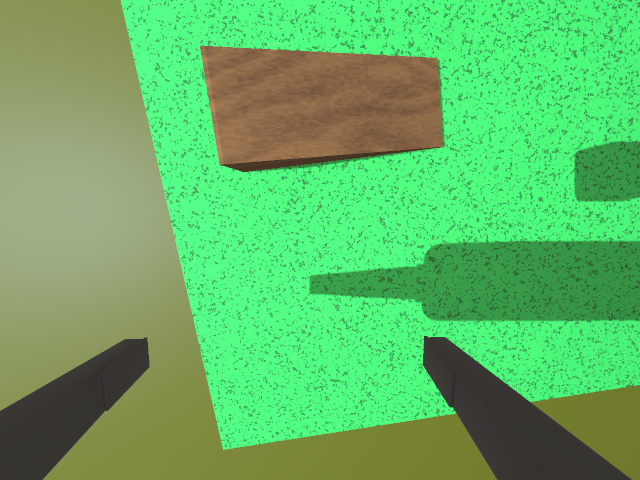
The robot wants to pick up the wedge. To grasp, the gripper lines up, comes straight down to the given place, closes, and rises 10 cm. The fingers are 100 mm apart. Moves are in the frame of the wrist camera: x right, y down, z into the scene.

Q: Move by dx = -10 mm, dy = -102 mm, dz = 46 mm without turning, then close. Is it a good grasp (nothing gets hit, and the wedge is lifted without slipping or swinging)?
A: No.

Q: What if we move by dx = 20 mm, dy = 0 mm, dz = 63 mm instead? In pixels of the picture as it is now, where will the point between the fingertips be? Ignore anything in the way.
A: (334, 312)

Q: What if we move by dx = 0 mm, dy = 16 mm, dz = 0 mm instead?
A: (287, 394)
